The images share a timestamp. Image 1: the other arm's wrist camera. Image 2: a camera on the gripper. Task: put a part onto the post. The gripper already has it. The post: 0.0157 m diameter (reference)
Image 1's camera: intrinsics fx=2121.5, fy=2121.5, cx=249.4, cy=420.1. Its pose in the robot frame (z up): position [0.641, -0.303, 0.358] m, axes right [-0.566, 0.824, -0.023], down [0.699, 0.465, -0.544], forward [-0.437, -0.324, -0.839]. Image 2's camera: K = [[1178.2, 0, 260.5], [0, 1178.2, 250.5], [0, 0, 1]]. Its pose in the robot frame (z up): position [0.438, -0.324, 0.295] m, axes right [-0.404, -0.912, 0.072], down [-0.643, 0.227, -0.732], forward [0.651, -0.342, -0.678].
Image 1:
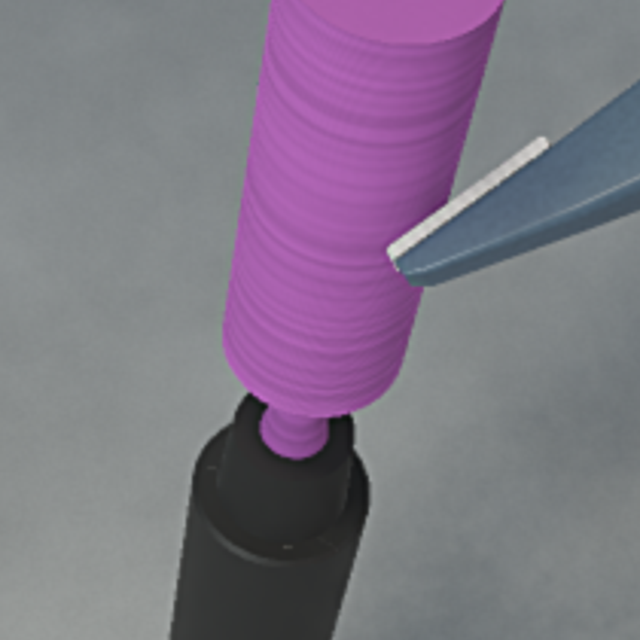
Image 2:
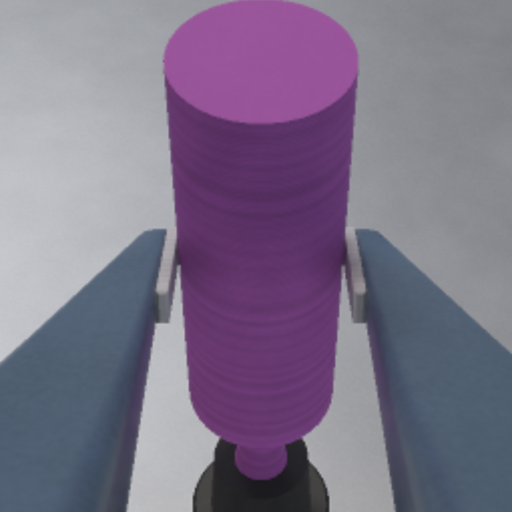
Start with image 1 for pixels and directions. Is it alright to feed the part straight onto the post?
Yes. It's lined up and straight, so push it straight on.
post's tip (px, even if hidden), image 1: (303, 388)
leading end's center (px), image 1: (313, 341)
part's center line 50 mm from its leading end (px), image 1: (382, 20)
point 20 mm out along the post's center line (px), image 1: (325, 283)
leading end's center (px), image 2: (261, 387)
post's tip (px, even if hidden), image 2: (261, 425)
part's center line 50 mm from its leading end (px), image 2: (261, 115)
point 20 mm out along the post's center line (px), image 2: (261, 340)
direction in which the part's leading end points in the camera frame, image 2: [0.00, 0.67, 0.75]
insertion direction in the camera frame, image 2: [0.00, 0.67, 0.75]
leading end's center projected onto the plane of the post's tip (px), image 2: (261, 425)
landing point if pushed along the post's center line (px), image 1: (303, 388)
